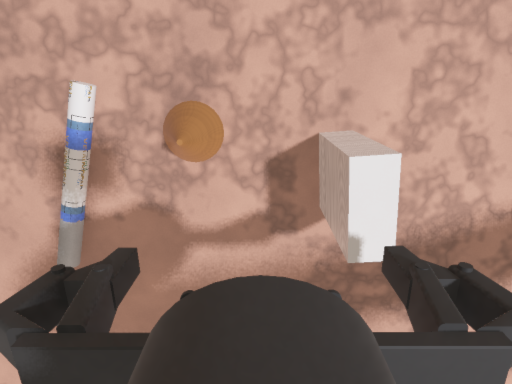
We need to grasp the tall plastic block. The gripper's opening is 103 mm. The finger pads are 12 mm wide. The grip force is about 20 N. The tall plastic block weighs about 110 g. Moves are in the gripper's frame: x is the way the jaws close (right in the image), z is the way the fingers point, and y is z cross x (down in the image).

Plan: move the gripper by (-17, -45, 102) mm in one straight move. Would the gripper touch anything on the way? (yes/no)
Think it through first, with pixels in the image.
Path of the gripper's tip: (260, 259) to (233, 125)
Height above the table: 115 mm to 13 mm
After 34 mm, a finger hits the tall plastic block at (355, 191).
Answer: yes
